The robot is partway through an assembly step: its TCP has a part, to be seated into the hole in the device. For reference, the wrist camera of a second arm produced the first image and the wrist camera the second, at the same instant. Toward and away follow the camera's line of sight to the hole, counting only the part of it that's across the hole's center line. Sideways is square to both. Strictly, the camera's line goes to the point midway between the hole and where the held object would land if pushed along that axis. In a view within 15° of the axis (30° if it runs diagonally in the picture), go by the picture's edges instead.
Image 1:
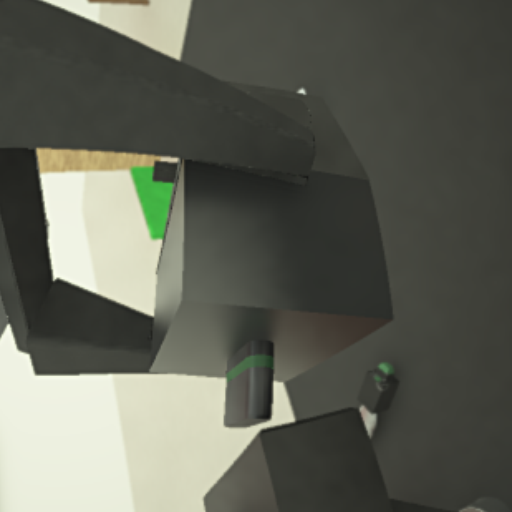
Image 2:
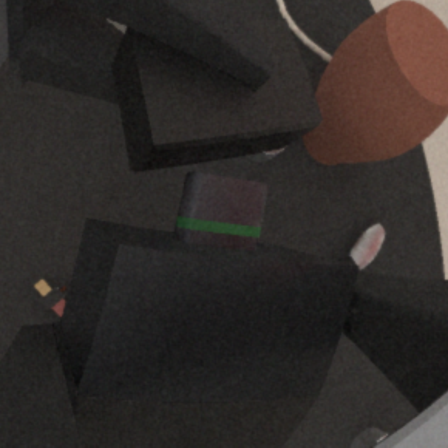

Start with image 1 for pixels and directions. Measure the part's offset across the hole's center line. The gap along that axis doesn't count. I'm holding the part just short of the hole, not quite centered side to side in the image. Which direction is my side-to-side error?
Leftward.

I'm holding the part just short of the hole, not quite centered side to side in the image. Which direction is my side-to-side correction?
Rightward.

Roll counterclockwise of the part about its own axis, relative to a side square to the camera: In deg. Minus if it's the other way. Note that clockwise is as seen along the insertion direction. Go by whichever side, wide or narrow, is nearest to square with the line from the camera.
17

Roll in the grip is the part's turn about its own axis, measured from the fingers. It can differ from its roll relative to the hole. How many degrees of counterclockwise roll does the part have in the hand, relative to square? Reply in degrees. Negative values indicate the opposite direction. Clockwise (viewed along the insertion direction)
2

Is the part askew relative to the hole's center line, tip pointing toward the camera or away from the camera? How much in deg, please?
Away, 11 degrees

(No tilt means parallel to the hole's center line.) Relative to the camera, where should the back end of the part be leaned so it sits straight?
Away from the camera

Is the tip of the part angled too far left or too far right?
Too far left

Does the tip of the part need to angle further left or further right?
Further right
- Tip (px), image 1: [245, 423]
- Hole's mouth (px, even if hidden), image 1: [281, 450]
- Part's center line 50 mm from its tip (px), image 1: [244, 201]
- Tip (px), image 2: [228, 178]
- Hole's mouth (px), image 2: [211, 154]
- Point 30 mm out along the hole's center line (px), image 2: [233, 287]
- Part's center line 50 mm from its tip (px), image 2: [169, 398]
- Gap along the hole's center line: 6.9 mm
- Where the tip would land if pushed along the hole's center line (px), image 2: [222, 146]
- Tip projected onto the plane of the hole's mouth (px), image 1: [254, 456]
